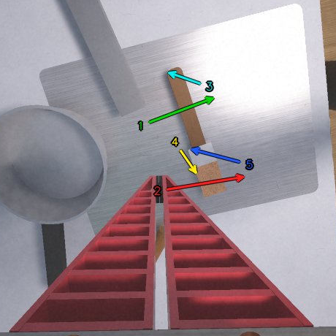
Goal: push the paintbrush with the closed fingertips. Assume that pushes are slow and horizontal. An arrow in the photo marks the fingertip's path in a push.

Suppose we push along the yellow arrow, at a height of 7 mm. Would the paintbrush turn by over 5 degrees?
No.
